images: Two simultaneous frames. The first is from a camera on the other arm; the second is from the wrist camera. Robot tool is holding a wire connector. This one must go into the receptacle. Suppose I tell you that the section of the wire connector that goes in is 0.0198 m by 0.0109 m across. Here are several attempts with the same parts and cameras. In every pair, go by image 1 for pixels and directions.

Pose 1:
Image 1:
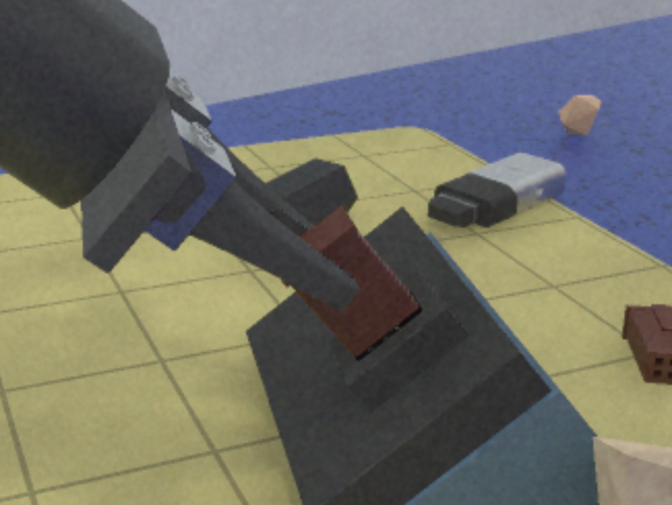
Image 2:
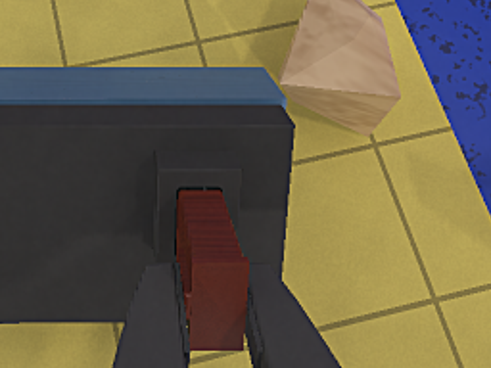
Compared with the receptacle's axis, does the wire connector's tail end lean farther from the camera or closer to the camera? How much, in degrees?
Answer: 0 degrees

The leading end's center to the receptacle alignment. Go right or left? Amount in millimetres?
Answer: 0.0 mm

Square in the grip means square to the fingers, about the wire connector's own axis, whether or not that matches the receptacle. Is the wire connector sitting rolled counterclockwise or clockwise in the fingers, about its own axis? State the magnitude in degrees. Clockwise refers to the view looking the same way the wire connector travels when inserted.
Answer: 0 degrees

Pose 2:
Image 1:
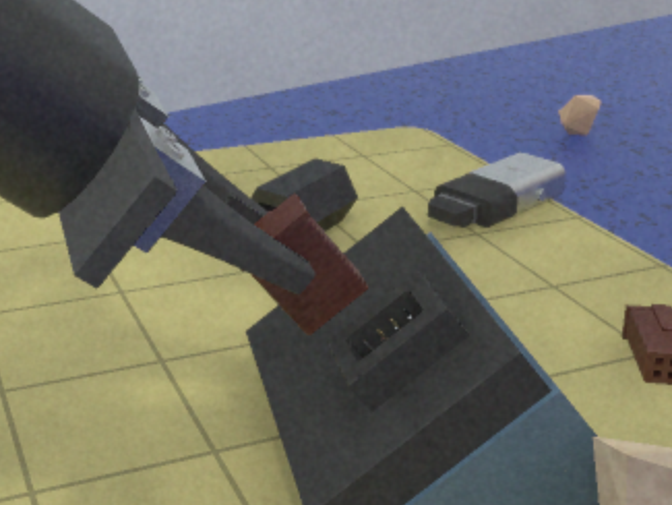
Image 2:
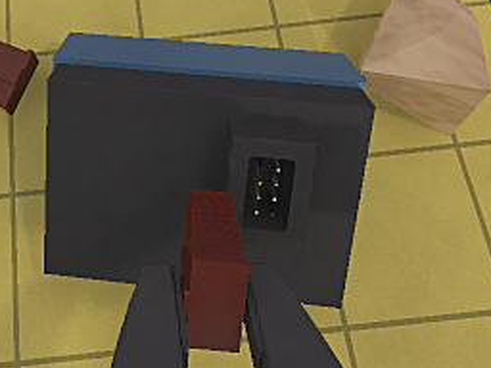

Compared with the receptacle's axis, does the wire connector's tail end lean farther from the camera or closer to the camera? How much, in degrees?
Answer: Closer, 2 degrees

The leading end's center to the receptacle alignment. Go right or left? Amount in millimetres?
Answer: Right, 5.7 mm

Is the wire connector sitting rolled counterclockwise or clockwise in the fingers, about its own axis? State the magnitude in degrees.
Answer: Clockwise, 2 degrees
